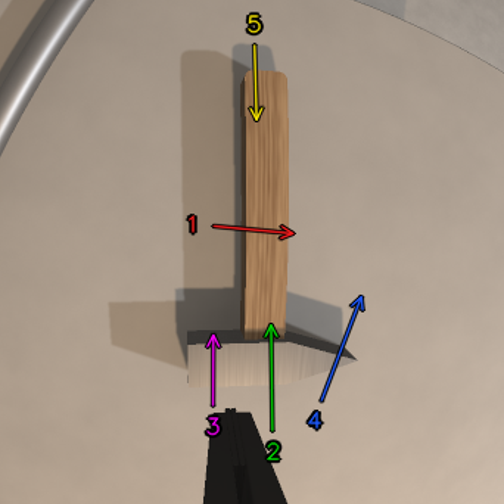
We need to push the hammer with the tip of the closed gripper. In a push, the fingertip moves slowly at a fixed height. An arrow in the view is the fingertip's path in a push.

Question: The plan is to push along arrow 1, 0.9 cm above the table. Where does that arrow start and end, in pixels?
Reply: From (213, 226) to (292, 233)

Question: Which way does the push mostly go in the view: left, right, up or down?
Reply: right

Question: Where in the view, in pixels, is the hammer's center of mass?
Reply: (256, 343)

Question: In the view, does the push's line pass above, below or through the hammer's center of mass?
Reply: Above it

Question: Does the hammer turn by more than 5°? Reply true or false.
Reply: true
